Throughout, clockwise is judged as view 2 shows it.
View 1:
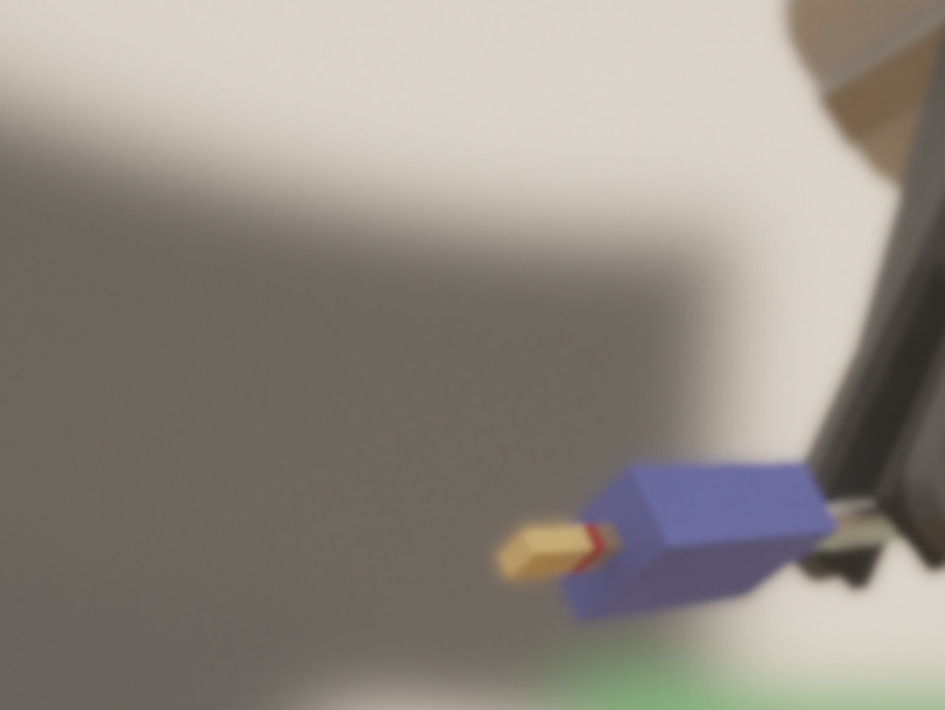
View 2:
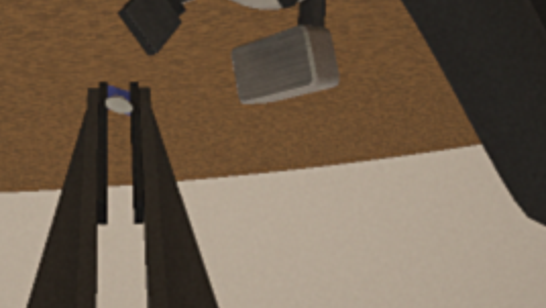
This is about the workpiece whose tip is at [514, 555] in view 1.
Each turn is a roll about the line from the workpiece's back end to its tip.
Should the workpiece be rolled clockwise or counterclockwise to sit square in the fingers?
Counterclockwise
